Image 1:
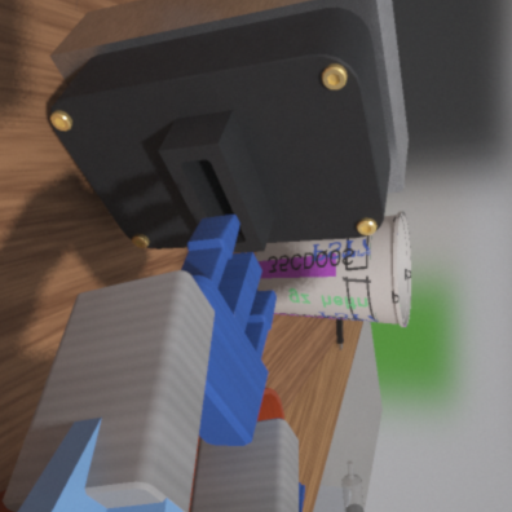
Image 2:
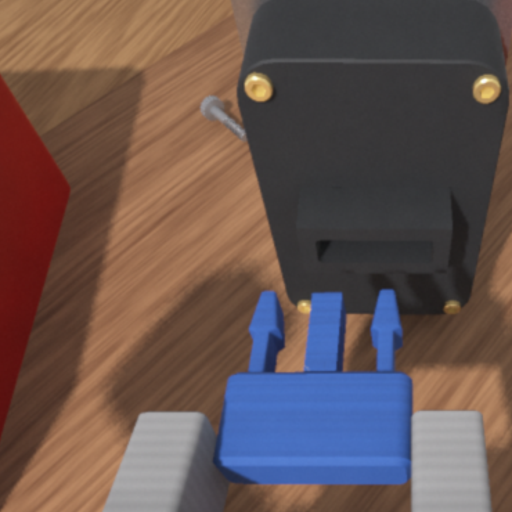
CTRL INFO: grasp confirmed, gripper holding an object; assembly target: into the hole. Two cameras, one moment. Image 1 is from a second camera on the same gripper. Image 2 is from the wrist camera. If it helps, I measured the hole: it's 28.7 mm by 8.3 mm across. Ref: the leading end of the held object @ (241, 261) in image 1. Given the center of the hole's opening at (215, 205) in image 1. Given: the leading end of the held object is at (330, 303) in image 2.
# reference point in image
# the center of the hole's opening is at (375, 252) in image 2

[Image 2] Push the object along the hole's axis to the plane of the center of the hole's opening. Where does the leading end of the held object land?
(337, 197)
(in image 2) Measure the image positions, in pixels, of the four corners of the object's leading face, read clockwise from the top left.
(261, 291), (394, 290), (396, 314), (270, 315)
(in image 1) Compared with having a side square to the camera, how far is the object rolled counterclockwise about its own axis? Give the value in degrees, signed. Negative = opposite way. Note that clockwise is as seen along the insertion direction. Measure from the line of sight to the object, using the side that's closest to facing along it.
34
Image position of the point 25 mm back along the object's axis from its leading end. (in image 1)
(209, 359)
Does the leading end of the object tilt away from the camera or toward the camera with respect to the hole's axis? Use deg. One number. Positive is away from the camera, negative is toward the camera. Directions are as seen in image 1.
1
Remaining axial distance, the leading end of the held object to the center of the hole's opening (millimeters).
28.3 mm
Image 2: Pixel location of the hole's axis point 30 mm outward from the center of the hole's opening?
(372, 357)
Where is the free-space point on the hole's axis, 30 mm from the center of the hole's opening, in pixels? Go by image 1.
(180, 292)
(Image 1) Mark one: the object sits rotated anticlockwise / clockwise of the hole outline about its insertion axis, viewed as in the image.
anticlockwise
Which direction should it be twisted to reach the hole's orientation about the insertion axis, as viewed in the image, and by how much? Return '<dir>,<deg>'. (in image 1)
clockwise,3
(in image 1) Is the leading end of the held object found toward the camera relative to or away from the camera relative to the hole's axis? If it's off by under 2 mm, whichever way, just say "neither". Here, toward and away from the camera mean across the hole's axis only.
toward
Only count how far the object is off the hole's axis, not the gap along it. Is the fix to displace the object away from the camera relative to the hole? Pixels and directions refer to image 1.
Yes
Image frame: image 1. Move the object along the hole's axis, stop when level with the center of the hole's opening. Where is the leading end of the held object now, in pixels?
(269, 175)
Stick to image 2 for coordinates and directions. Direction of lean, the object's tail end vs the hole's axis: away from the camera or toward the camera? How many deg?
toward, 1°
